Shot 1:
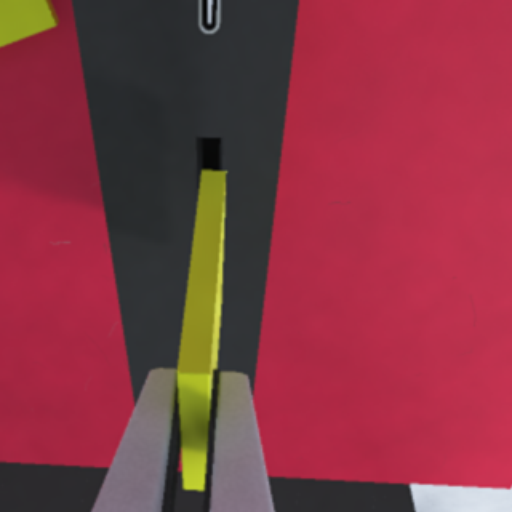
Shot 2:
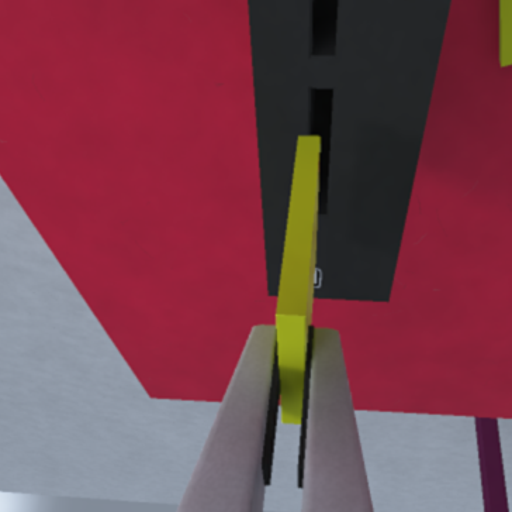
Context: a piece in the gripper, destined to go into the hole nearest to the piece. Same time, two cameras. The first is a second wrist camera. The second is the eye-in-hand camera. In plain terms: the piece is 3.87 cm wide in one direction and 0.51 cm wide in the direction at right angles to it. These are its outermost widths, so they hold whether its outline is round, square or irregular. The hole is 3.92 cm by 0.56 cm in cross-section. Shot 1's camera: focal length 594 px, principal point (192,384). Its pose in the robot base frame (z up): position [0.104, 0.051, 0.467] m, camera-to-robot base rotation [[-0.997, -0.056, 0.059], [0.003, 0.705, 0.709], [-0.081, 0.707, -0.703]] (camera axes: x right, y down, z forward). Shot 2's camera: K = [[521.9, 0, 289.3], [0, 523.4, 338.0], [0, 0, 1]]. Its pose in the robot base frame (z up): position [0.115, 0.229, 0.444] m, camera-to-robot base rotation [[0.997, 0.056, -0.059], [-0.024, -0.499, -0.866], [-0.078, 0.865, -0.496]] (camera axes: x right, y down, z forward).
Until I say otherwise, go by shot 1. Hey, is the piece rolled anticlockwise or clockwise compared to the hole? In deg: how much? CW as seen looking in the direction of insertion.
0°
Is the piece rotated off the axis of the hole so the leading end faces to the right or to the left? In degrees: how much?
0°
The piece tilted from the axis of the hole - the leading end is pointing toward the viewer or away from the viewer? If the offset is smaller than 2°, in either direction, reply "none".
none
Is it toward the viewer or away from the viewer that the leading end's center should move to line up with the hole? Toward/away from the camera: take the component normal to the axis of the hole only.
Away
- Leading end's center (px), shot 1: (212,243)
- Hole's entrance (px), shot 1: (207,210)
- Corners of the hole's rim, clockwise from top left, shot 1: (196,138), (220,139), (216,269), (197,268)
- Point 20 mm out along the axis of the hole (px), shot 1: (202,262)
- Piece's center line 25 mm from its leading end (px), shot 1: (205,319)
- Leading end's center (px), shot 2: (308,203)
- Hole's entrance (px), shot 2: (319,159)
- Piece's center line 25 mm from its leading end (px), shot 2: (301,270)
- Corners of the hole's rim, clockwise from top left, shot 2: (310,89), (333,90), (326,216), (308,215)
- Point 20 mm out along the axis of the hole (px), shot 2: (315,205)
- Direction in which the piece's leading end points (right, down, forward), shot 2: [0.08, -0.79, 0.60]
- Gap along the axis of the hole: 16 mm
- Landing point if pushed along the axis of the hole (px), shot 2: (311,167)
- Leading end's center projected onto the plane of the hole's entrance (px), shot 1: (216,202)
